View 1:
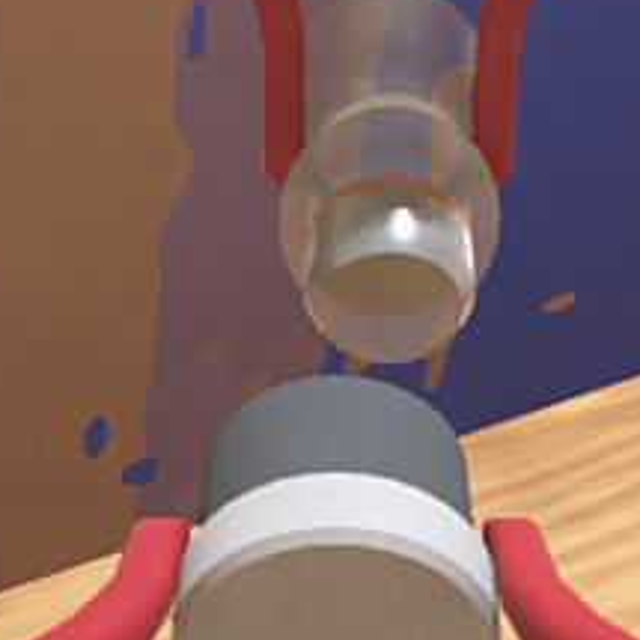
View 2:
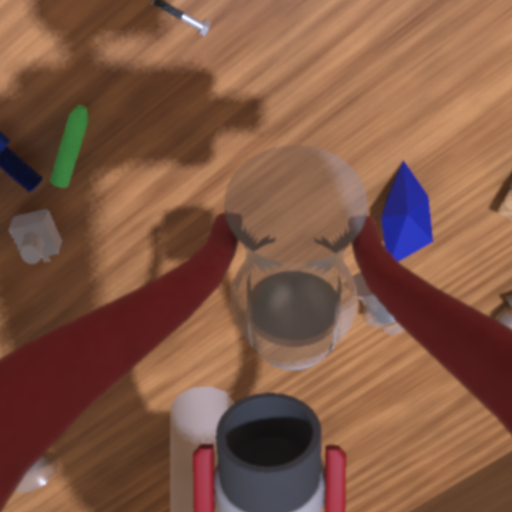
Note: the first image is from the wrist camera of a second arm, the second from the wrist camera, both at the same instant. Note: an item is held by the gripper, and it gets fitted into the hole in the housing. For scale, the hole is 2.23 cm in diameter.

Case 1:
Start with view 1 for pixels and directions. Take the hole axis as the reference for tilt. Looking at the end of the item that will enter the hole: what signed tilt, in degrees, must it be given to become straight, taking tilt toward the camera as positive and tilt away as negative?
9°

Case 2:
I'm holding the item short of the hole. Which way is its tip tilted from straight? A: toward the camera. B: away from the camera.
B

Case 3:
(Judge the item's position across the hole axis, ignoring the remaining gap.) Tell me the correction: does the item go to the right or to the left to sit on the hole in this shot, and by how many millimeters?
To the left, 6.3 millimeters
